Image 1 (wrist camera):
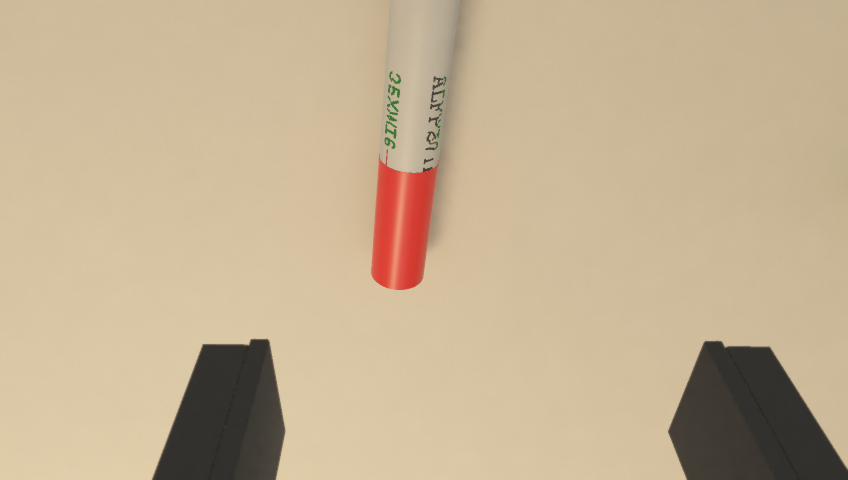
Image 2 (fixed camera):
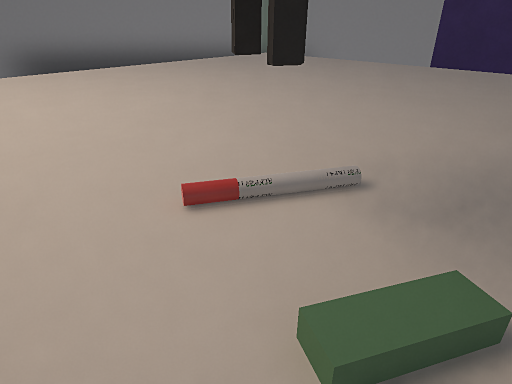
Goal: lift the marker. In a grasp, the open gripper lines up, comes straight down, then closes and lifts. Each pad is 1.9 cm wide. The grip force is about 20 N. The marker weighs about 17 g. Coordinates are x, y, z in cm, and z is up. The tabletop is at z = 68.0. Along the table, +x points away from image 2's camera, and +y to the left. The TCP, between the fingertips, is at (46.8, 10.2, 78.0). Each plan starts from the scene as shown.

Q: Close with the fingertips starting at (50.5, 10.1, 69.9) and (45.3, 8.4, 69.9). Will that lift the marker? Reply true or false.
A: false

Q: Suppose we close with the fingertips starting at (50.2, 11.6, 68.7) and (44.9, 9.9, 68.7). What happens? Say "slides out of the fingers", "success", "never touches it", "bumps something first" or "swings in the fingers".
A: success

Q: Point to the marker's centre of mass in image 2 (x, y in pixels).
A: (274, 184)

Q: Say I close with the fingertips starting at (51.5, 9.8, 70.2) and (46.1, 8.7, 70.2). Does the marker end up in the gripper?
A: No.

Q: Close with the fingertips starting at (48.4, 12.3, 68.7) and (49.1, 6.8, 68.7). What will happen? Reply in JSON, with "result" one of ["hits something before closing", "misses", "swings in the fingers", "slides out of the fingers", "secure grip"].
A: {"result": "hits something before closing"}

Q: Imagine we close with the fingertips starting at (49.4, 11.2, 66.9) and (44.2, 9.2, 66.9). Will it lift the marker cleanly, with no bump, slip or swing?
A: No
